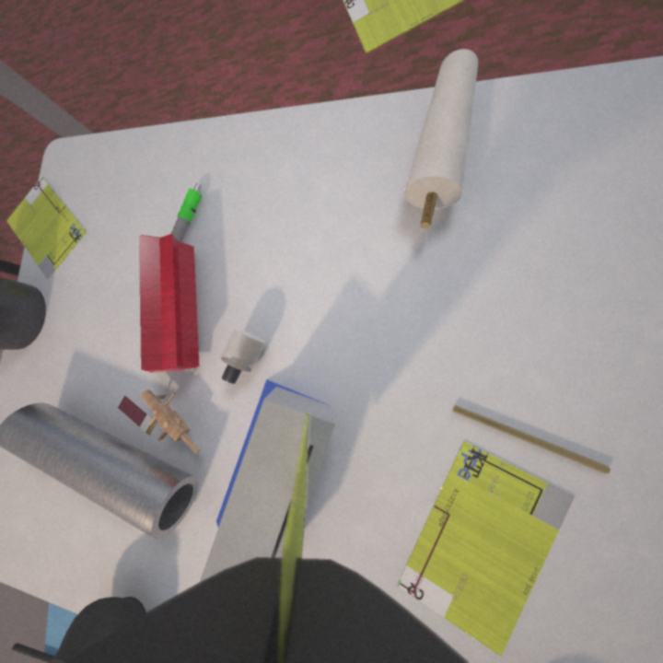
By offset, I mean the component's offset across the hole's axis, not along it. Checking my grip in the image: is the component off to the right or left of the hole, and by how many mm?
Right, 4.2 mm
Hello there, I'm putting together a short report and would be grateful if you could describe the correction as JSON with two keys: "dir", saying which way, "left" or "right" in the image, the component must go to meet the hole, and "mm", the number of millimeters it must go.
{"dir": "left", "mm": 4.2}
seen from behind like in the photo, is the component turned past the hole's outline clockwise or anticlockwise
anticlockwise
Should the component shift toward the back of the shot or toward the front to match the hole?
Toward the back
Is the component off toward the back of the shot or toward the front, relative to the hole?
Toward the front
